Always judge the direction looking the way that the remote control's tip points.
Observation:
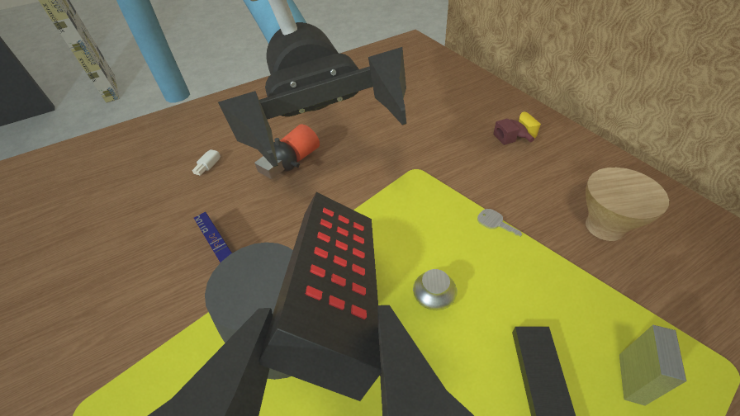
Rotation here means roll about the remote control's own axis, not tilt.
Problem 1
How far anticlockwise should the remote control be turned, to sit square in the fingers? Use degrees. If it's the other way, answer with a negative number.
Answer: 29

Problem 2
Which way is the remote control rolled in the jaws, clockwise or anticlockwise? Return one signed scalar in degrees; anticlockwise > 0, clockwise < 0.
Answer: -29
